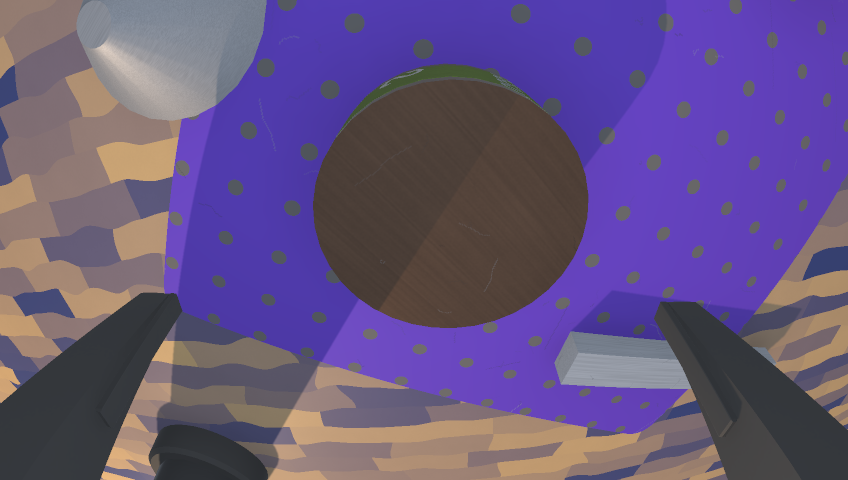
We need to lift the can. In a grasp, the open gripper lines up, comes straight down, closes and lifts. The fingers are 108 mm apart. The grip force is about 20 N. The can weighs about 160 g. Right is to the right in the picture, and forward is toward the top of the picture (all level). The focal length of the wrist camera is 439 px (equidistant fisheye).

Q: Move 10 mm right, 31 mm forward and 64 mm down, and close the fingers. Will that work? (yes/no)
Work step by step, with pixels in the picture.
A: Open fingertips: [281, 98] and [617, 108]
Their height above the table: 18 mm
Way in: clear.
The fingers overlap it by 17 mm from their tips.
They meet a corner or a slope.
That's too steep for friction to hold.
Answer: no

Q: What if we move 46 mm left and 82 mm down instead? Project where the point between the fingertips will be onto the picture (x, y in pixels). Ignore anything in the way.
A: [297, 170]

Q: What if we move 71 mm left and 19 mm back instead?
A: [152, 358]

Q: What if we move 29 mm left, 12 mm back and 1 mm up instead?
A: [290, 353]

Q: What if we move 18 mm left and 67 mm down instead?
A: [366, 184]

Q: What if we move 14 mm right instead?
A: [485, 313]

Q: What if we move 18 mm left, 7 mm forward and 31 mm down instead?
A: [348, 214]

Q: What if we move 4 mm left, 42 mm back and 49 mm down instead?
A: [409, 316]
